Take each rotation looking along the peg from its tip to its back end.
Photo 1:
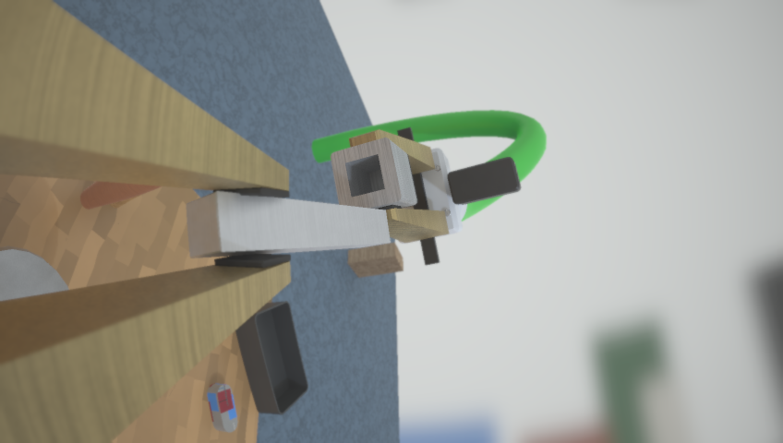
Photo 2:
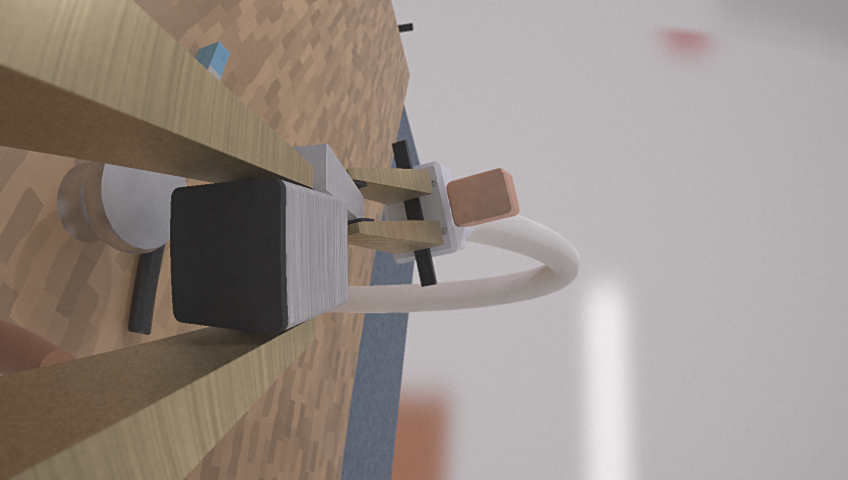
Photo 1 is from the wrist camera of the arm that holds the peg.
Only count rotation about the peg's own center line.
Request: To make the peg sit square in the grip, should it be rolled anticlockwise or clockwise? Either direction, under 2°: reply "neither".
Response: anticlockwise

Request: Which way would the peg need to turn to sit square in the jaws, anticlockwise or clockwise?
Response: anticlockwise
